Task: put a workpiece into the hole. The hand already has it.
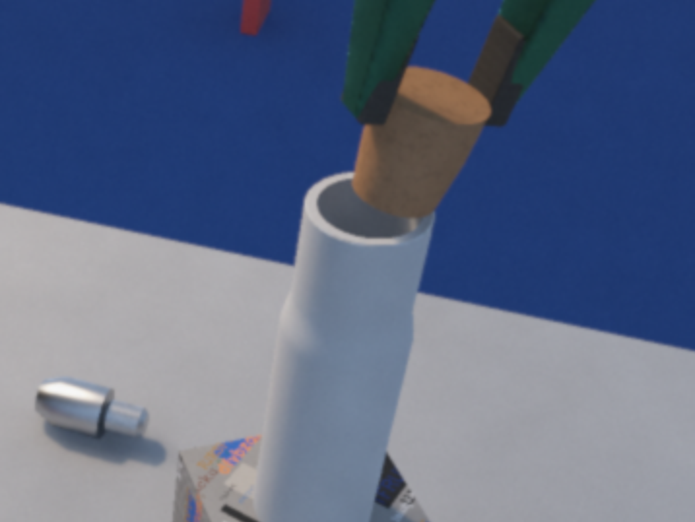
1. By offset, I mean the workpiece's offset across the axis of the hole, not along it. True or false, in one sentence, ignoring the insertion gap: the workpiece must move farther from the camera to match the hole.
False, it must not move farther from the camera.

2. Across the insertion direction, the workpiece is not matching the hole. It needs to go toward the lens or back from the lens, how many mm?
Toward the lens, 1.9 mm.

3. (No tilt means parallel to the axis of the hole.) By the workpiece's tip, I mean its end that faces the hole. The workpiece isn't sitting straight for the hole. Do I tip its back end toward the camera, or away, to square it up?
Toward

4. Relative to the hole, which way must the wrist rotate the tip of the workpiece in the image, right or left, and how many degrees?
Right, 9 degrees

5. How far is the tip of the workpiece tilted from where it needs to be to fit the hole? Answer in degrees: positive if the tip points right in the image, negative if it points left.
-9°
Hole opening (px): (369, 207)
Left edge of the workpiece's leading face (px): (352, 180)
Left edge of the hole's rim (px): (317, 198)
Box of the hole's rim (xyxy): [316, 177, 423, 238]
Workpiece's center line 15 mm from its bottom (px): (418, 133)
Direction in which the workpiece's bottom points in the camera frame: [-0.16, 0.75, 0.64]
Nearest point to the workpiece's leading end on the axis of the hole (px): (372, 195)
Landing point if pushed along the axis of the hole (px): (391, 205)
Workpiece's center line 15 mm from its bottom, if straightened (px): (406, 134)
